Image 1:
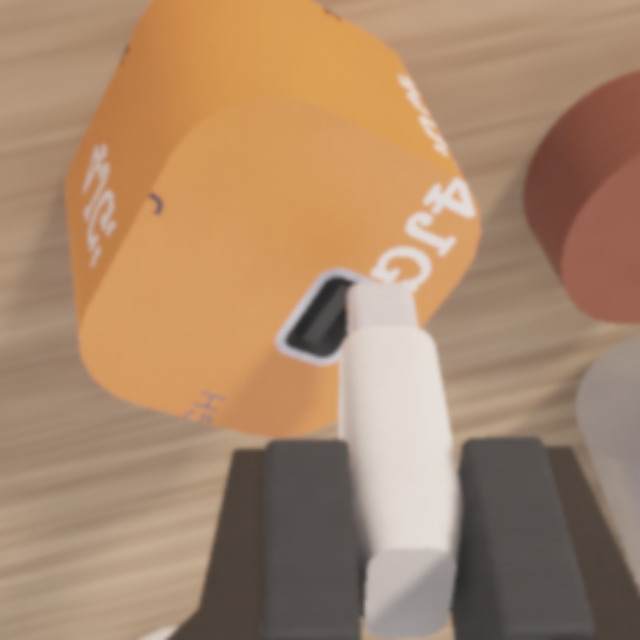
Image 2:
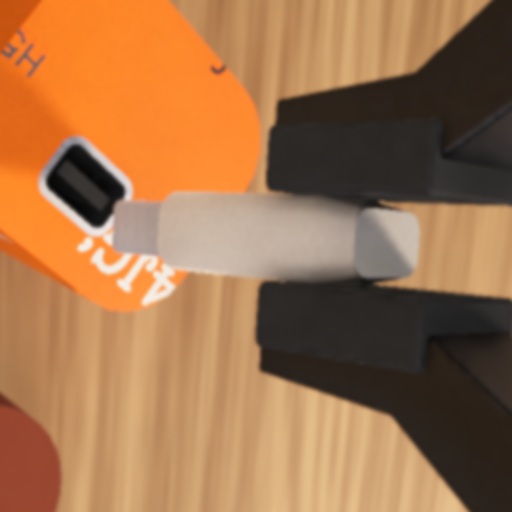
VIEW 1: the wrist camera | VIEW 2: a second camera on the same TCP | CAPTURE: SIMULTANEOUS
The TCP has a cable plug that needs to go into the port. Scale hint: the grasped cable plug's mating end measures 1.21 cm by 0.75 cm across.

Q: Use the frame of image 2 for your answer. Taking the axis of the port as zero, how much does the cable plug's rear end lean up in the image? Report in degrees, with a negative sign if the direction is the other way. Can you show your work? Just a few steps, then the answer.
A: Tip at (144, 228)
30 mm back along its center line: (307, 238)
If it were straight, that would be at (281, 284)
The difference has a component of 52.5 px up in the image
At about 8.32 px/mm, that's 52.5 / 8.32 = 6.3 mm
Its rear end leans asin(6.3 / 30) = 12° that way, so its tip points down in the image
=> 12
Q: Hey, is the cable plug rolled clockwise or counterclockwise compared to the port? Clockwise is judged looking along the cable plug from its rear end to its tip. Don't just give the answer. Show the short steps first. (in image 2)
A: Across its tip, its midline runs from (143, 254) to (146, 201)
Matched to the port, that would run from (133, 250) to (156, 206)
So it's rolled about 31° counterclockwise
=> Counterclockwise
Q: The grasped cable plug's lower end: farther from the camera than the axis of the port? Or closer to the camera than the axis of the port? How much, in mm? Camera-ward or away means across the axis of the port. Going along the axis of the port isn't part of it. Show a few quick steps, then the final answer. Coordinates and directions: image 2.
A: Image 2: tip at (144, 228), port at (86, 187)
Image 1: tip at (378, 325), port at (330, 318)
Let g be the gap along the axis, d the offset away from image 2's camera, and s the offset downward in image 2
s ≈ 2.3 mm
In image 2 it looks 9.7 mm out along the axis: 0.53 g + 0.85 d - 0.01 s = 9.7
In image 1 it looks 2.6 mm out along the axis: 0.68 g - 0.64 d + 0.37 s = 2.6
Solving: g = 8.4 mm, d = 6.2 mm
=> 6.2 mm farther
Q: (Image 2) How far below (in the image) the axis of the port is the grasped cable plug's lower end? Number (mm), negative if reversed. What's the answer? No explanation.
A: 2.3
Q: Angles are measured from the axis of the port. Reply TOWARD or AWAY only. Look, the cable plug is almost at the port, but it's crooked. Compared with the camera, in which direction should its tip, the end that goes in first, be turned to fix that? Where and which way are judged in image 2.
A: AWAY
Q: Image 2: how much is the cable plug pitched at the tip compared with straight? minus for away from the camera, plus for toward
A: +4°
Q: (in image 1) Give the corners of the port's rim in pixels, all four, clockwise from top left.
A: (331, 271), (382, 292), (329, 361), (279, 344)
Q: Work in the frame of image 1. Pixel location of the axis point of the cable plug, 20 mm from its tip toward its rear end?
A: (390, 435)
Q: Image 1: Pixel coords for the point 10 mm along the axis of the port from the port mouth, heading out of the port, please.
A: (348, 372)
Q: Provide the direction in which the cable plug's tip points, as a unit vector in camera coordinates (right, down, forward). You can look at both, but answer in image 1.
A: [-0.05, -0.69, 0.72]
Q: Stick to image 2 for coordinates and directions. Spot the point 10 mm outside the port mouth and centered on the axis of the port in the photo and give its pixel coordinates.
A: (123, 201)
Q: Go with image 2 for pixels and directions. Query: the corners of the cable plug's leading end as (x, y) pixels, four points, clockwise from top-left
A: (113, 198), (177, 204), (174, 255), (110, 253)
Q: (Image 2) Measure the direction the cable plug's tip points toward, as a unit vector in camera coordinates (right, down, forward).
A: [-0.71, -0.07, 0.70]
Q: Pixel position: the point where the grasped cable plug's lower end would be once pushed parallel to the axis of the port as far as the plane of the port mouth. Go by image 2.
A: (114, 215)
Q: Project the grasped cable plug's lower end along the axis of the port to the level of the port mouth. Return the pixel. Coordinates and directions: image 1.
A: (361, 281)
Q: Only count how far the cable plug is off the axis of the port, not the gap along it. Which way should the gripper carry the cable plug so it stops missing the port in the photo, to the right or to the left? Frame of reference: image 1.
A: It should carry it to the left.
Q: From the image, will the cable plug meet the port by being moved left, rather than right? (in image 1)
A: Yes
